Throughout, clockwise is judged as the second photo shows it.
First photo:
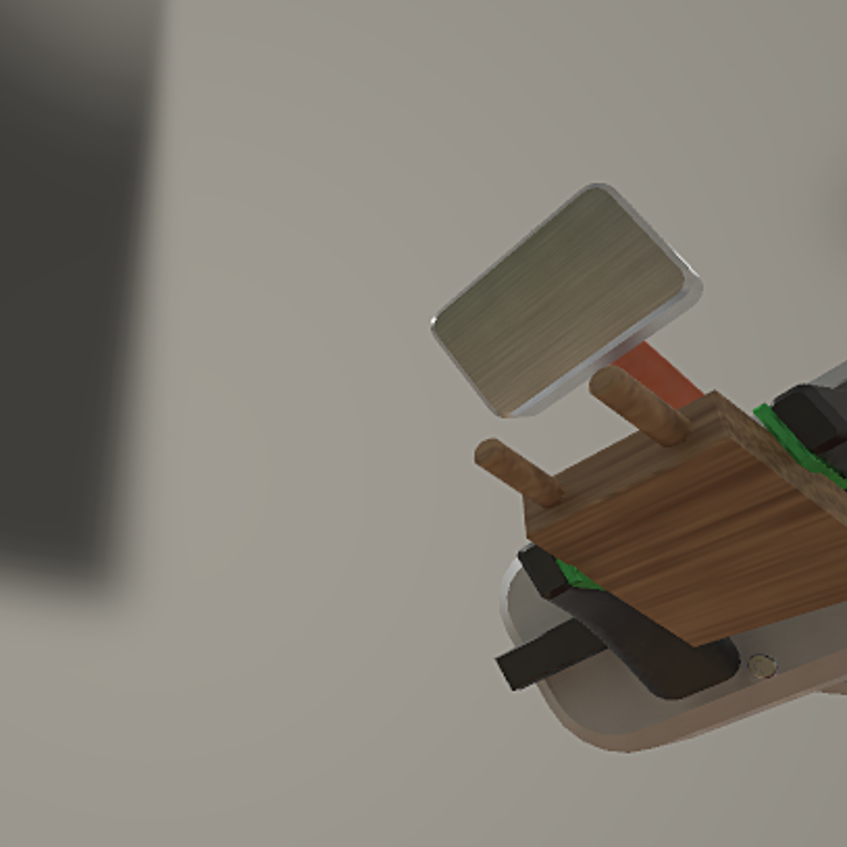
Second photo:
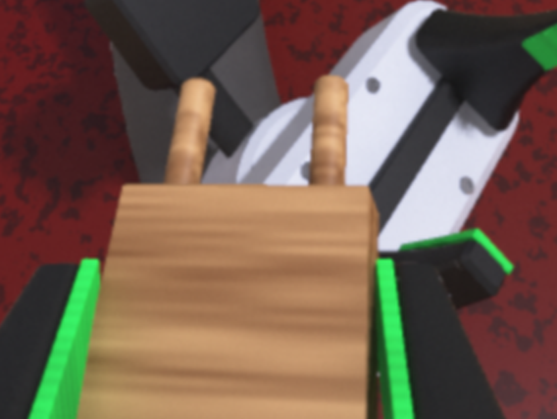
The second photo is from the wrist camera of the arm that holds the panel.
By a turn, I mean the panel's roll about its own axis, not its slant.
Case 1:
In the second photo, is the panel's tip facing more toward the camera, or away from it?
Away

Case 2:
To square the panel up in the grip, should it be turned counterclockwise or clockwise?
Clockwise

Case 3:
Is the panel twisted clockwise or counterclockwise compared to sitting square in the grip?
Counterclockwise
